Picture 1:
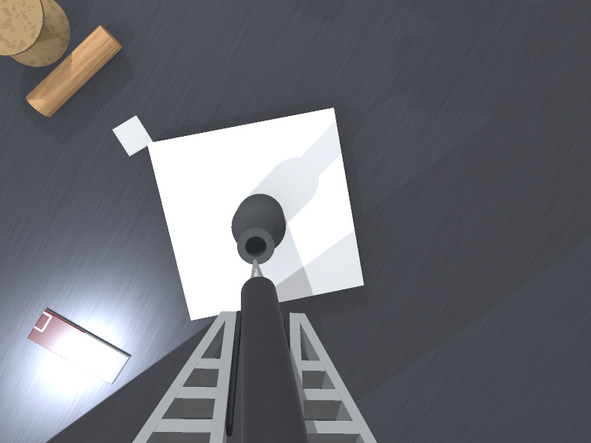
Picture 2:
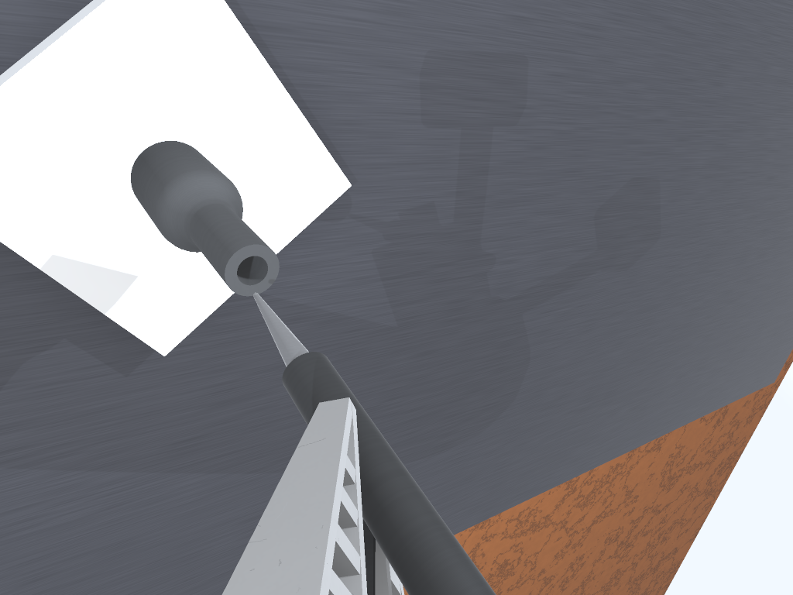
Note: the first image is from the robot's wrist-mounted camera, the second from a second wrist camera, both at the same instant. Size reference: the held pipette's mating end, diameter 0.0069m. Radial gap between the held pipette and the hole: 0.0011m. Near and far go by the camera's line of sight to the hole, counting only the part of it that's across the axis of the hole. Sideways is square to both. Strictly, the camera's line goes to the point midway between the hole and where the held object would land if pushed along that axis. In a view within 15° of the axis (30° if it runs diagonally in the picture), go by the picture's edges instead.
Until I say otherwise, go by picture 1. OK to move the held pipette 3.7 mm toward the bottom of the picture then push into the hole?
Not yet. That move goes the wrong way. Swing the held pipette's back end 3.8° left and 3.8° toward the top of the picture, pivoting on its leading end. Shift the held pipette 3.7 mm toward the top of the picture. Then slide it straight in.
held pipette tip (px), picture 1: (255, 261)
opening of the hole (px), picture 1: (255, 246)
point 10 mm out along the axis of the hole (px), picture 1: (255, 252)
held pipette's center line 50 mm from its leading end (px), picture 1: (261, 314)
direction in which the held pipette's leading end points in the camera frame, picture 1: [-0.13, -0.22, 0.97]
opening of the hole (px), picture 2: (252, 270)
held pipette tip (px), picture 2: (255, 294)
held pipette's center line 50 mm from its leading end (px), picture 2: (337, 420)
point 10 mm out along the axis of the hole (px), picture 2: (266, 286)
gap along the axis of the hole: 10.5 mm
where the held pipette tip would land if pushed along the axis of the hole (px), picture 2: (241, 278)
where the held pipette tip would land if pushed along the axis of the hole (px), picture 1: (255, 255)
